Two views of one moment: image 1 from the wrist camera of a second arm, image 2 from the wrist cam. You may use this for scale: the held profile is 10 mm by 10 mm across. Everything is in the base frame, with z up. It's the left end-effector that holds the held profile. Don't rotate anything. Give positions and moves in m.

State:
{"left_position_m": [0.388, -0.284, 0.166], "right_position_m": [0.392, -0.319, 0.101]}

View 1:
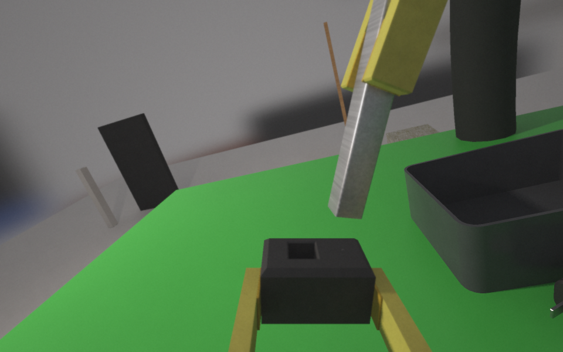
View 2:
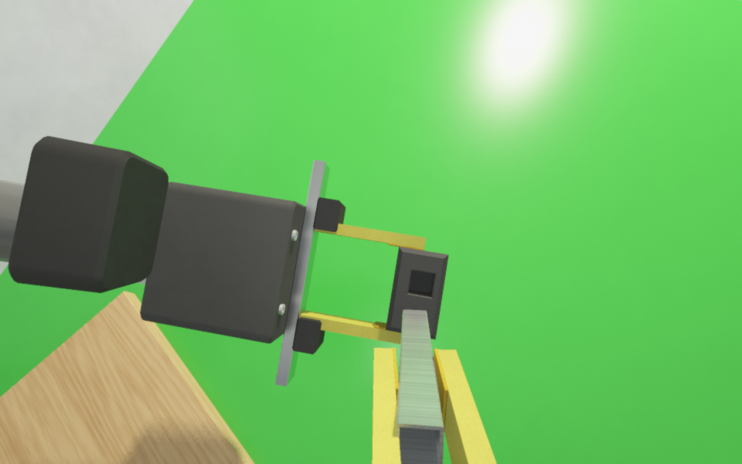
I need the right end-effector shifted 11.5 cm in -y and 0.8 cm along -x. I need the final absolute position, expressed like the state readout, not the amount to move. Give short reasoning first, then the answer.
Now at [0.392, -0.319, 0.101]
Move by [-0.008, -0.115, 0.000]
x: 0.392 - 0.008 = 0.384
y: -0.319 - 0.115 = -0.434
z: 0.101 + 0.000 = 0.101
So: [0.384, -0.434, 0.101]
